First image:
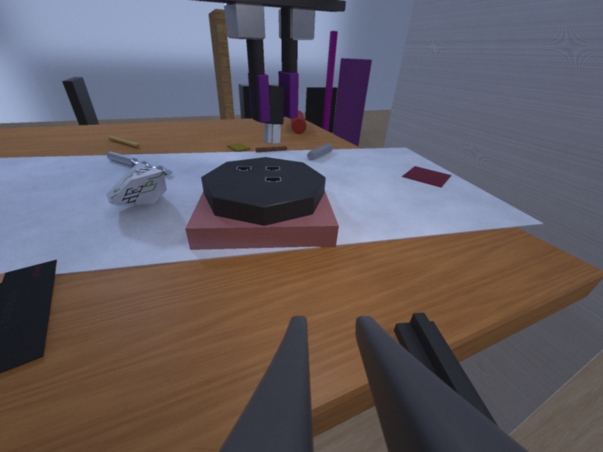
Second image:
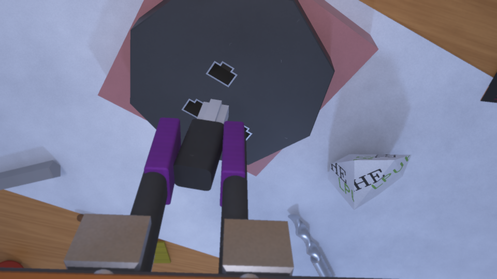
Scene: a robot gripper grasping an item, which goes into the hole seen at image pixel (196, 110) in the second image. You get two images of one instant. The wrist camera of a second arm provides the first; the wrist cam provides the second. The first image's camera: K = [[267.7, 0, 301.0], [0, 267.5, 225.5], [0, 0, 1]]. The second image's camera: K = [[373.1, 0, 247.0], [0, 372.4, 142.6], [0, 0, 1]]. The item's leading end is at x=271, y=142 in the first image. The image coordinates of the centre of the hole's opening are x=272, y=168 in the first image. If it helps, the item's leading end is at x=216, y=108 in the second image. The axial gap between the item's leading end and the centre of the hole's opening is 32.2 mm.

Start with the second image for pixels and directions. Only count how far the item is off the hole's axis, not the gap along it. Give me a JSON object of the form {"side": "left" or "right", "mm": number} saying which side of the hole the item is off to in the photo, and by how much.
{"side": "right", "mm": 10}
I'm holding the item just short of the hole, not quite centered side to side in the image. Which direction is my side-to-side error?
Rightward.
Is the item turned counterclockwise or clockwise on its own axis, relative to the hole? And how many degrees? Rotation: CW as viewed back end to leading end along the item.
30° counterclockwise
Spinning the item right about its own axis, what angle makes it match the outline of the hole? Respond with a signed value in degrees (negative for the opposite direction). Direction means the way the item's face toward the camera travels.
30
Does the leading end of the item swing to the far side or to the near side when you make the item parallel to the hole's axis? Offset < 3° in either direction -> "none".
far side
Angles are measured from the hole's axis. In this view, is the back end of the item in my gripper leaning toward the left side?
Yes
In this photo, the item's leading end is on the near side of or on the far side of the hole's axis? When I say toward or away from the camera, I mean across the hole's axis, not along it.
near side
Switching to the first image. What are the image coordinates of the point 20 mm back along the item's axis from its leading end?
x=272, y=116
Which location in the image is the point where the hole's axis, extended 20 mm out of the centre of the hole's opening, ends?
x=272, y=147
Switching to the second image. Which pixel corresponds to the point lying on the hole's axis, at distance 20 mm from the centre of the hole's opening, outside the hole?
x=190, y=131
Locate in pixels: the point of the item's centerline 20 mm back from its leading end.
x=205, y=138
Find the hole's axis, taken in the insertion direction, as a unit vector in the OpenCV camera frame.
[0.03, -0.62, 0.78]
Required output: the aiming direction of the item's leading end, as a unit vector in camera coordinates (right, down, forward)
[0.16, -0.69, 0.71]
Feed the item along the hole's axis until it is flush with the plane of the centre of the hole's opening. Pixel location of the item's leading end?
x=222, y=75
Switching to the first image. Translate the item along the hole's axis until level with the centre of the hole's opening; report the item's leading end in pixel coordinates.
x=272, y=179
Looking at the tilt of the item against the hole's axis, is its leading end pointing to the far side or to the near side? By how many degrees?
9° to the near side
